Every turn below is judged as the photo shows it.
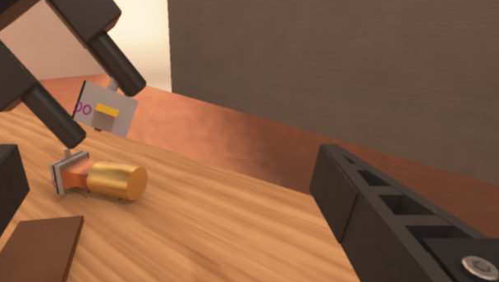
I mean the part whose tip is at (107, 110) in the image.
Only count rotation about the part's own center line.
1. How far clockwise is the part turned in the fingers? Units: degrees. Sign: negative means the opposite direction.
-29.7
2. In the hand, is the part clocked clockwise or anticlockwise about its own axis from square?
Anticlockwise
